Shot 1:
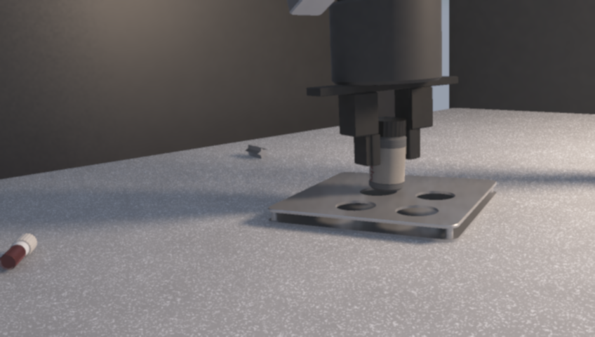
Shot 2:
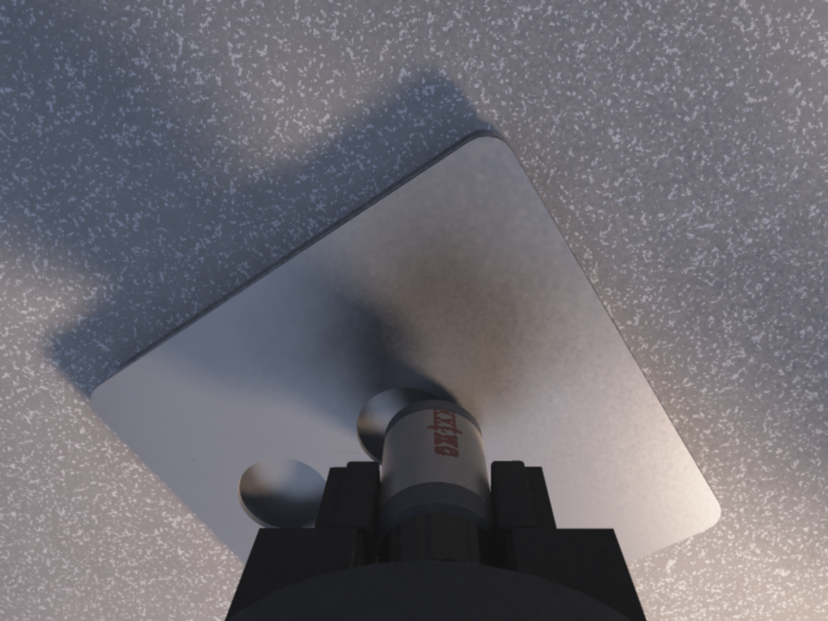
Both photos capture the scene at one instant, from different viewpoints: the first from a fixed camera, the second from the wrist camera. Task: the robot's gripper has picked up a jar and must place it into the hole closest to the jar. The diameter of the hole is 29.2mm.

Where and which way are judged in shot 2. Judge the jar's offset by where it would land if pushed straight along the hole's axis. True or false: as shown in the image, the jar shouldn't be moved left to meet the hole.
False

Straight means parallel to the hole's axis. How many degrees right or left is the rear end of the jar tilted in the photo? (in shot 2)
1.9° right.

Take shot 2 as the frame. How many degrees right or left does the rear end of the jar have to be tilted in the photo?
1.9° left.

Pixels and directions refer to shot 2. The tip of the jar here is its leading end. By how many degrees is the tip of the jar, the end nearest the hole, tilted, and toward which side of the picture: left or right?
1.9° to the left

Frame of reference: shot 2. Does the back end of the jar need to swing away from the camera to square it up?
No

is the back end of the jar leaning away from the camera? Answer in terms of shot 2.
yes
